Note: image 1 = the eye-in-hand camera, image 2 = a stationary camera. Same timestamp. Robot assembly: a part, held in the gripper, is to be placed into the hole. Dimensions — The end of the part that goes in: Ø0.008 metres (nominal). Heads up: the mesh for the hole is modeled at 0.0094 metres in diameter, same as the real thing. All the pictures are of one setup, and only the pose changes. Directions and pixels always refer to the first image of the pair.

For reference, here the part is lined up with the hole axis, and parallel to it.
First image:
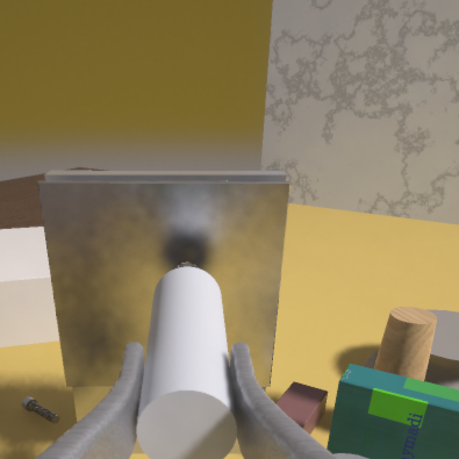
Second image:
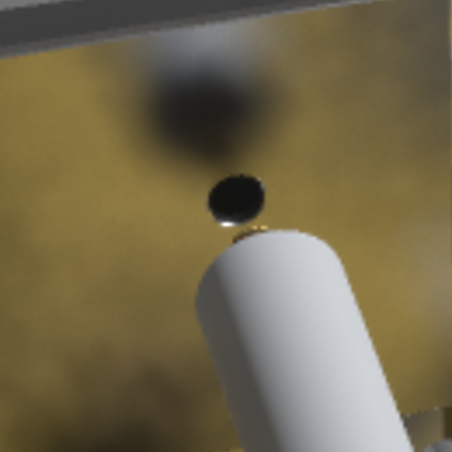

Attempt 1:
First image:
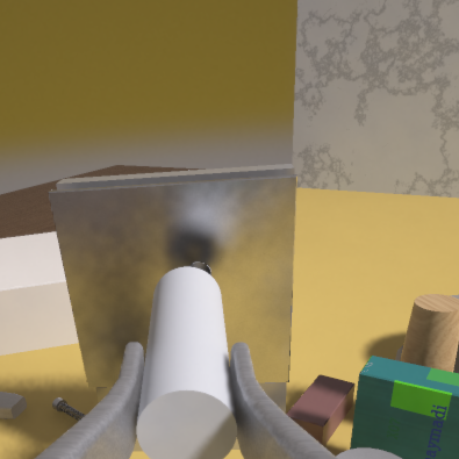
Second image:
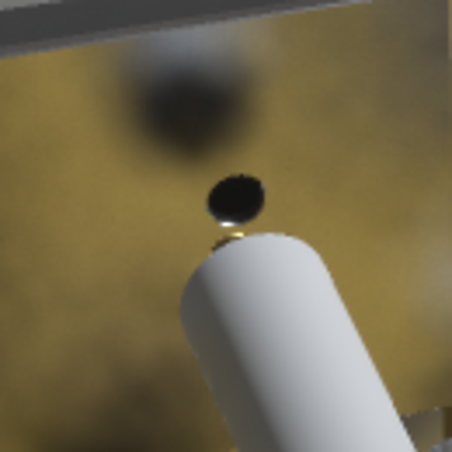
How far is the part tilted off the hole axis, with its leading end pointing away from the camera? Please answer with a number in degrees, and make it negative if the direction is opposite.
1
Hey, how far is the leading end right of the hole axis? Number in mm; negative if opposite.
-3.7

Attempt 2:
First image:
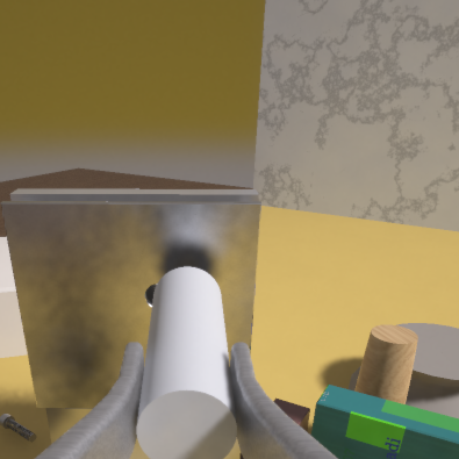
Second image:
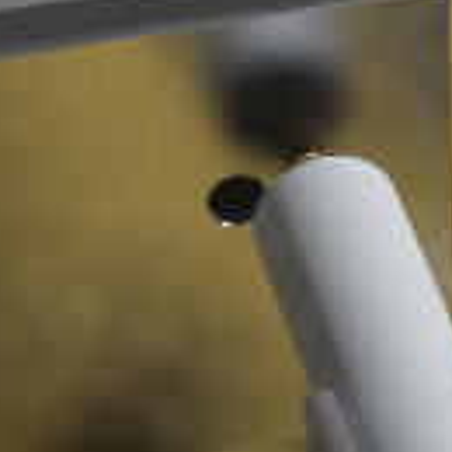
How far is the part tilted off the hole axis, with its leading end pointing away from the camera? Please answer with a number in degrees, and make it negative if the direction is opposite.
0
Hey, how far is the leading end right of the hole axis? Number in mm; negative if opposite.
10.7

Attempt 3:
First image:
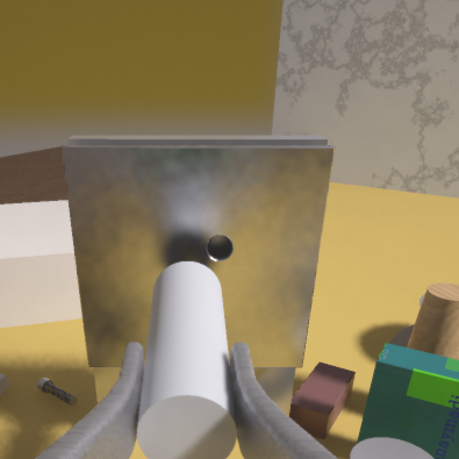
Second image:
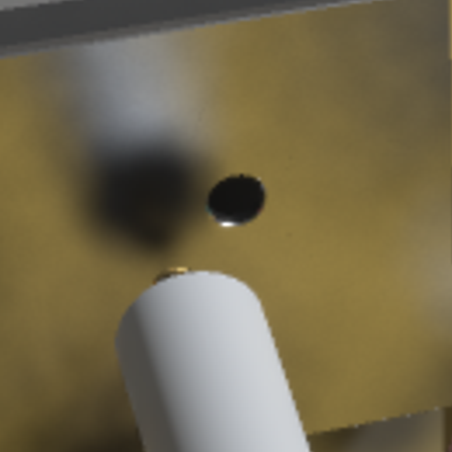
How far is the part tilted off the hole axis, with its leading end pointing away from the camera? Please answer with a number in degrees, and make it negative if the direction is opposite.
0
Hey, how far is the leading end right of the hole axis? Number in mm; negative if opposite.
-12.7
